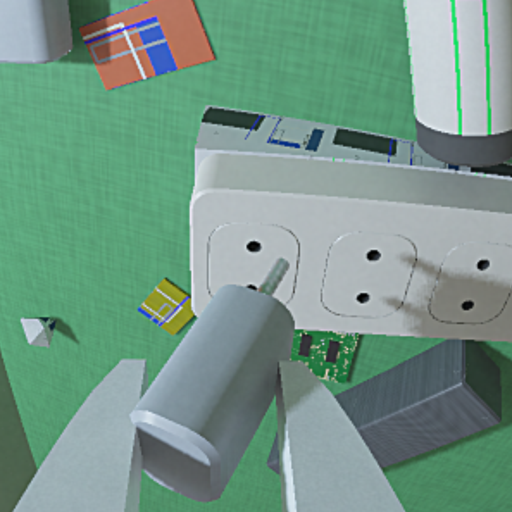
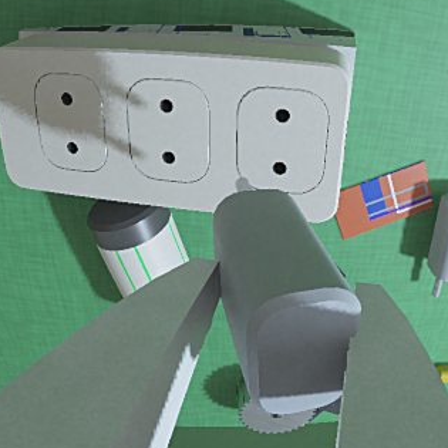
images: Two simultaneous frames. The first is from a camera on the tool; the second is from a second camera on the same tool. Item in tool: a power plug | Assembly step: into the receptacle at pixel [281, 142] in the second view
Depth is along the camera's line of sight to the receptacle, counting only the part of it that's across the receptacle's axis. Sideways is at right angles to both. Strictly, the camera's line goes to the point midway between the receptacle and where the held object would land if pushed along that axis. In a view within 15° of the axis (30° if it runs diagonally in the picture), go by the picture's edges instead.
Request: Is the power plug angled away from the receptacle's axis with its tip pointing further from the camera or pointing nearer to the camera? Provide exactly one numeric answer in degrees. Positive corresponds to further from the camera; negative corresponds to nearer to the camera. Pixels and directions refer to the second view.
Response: 9
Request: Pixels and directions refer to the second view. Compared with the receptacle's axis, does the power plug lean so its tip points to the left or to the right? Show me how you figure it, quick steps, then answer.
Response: Tip at (242,211)
50 mm back along its center line: (286,318)
If it were straight, that would be at (202,330)
The difference has a component of 76.8 px to the right
At about 4.63 px/mm, that's 76.8 / 4.63 = 16.6 mm
Its rear end leans asin(16.6 / 50) = 19° that way, so its tip points to the left
Final answer: Left
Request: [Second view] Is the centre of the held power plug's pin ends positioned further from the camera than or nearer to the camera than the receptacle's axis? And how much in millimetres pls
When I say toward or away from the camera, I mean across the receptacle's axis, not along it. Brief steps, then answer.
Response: The second view: tip at (242,211), receptacle at (281,142)
The first view: tip at (280,286), receptacle at (252,269)
Let g be the gap along the axis, d the offset away from the second view's camera, and s the offset to the right in the second view
s ≈ -4.8 mm
In the second view it looks 23.4 mm out along the axis: 0.41 g + 0.91 d + 0.03 s = 23.4
In the first view it looks 4.6 mm out along the axis: 0.64 g - 0.74 d - 0.2 s = 4.6
Solving: g = 23.4 mm, d = 15.3 mm
Final answer: 15.3 mm further
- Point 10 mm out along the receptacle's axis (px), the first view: (251,288)
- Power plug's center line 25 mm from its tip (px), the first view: (245,347)
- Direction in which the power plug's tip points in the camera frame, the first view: [0.47, -0.63, 0.62]
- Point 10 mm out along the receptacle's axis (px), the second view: (277,155)
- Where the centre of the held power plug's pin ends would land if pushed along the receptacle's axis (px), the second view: (254,176)
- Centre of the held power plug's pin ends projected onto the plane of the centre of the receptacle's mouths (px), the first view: (281,238)
